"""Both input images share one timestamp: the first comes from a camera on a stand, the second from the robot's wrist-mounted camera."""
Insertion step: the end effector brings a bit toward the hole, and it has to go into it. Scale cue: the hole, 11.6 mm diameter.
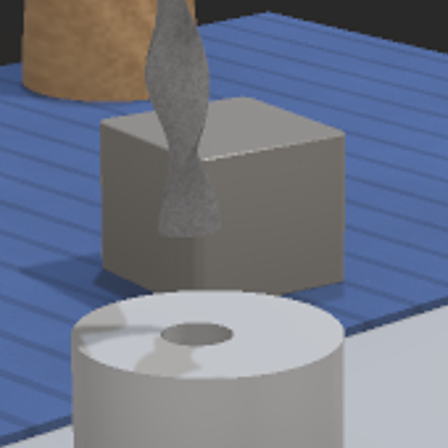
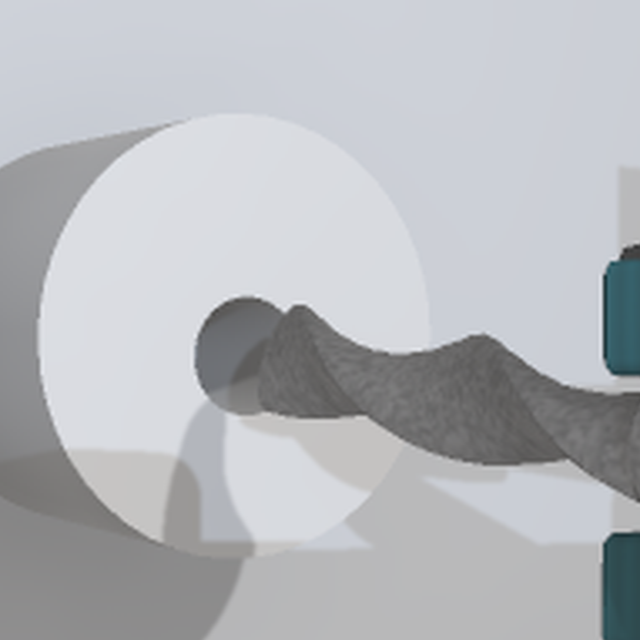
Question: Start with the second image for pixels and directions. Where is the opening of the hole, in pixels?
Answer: [247, 356]
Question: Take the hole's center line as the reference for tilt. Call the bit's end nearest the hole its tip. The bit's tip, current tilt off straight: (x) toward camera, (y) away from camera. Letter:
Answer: x
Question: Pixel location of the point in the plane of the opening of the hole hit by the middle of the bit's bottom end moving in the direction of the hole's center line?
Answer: [203, 353]
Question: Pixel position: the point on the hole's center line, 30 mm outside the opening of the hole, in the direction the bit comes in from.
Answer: [421, 365]
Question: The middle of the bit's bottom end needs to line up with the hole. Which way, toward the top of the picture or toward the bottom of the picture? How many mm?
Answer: 0.0 mm
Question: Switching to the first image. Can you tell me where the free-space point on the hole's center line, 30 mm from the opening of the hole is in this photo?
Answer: [195, 151]
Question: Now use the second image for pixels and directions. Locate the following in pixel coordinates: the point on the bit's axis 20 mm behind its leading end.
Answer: [422, 387]
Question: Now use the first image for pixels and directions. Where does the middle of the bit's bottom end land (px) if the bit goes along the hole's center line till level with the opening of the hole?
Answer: [190, 324]
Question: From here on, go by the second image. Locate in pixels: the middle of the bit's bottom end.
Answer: [284, 358]
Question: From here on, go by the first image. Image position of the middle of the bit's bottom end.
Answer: [189, 231]
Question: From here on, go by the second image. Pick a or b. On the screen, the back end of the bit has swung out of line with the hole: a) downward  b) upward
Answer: a
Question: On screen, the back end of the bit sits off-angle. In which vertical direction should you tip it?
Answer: Up
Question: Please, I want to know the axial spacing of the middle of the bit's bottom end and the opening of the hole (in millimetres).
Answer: 15.5
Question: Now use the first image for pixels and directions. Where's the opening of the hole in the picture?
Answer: [197, 334]
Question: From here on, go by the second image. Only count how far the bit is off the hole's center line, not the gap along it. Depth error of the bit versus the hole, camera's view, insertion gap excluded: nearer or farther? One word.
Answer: nearer
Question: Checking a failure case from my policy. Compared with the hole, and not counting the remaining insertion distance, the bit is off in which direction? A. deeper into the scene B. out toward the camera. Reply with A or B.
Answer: B
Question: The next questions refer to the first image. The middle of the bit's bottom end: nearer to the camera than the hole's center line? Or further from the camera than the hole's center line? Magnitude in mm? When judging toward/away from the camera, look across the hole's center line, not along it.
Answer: 4.7 mm further
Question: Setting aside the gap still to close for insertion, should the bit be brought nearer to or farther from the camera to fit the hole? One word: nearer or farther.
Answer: nearer
